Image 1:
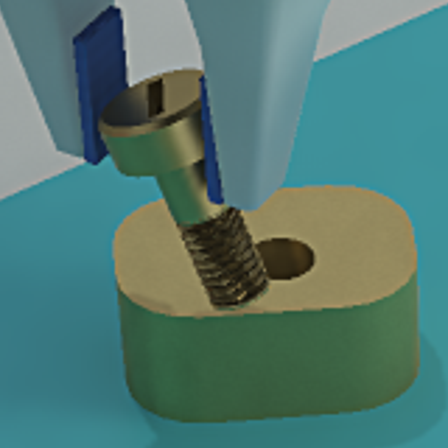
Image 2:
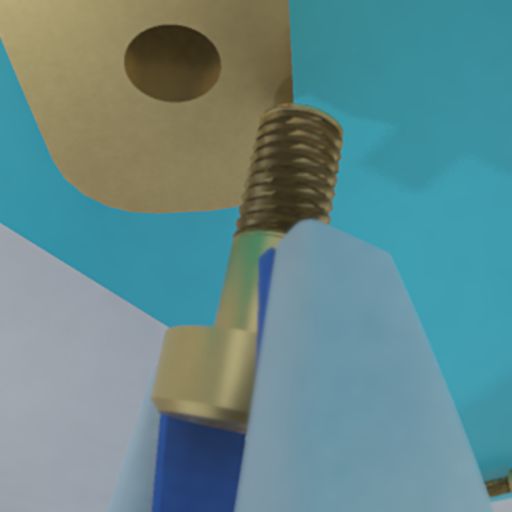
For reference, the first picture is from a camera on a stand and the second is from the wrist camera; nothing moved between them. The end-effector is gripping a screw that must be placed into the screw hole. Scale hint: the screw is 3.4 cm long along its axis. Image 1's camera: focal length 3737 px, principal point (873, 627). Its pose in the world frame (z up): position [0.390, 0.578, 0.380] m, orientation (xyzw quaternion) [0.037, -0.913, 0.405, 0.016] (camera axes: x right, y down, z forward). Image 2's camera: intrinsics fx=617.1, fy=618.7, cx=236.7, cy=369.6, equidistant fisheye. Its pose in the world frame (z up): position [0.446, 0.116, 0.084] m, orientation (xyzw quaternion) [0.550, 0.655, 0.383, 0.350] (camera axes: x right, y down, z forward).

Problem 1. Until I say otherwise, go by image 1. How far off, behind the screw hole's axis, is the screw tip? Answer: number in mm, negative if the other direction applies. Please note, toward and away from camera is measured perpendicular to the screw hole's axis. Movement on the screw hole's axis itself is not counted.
-14.5

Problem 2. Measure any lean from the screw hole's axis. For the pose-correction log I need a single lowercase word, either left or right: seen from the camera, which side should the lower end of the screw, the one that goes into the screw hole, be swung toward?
left

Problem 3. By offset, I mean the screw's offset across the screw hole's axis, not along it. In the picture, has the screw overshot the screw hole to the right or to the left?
It has overshot to the left.

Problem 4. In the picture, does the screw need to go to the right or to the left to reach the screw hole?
It needs to go to the right.

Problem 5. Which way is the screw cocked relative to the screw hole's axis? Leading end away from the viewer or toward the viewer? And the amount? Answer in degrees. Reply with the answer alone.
Toward, 11°

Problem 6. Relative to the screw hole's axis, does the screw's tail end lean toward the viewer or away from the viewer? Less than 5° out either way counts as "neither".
Away

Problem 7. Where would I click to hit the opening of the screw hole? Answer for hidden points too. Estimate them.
(279, 259)

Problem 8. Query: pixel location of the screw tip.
(241, 294)

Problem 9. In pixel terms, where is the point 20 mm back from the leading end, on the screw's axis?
(192, 182)

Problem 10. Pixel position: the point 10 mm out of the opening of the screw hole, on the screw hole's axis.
(276, 206)

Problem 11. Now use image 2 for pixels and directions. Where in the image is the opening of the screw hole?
(172, 65)

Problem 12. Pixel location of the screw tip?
(302, 126)

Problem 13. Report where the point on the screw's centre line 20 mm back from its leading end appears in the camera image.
(269, 290)

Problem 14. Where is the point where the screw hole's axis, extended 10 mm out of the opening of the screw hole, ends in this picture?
(161, 119)

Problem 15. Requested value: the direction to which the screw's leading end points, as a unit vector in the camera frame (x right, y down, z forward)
[0.20, -0.97, 0.15]

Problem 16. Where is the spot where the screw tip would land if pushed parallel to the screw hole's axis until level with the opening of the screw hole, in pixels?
(300, 103)

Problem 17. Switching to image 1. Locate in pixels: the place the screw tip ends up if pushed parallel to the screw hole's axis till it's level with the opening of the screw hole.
(243, 317)

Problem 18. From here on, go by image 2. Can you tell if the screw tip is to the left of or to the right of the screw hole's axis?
Right

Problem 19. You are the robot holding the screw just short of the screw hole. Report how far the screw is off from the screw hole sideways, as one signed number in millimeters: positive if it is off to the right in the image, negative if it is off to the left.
+15.1 mm

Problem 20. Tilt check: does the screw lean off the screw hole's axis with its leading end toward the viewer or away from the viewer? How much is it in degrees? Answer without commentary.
Toward, 19°
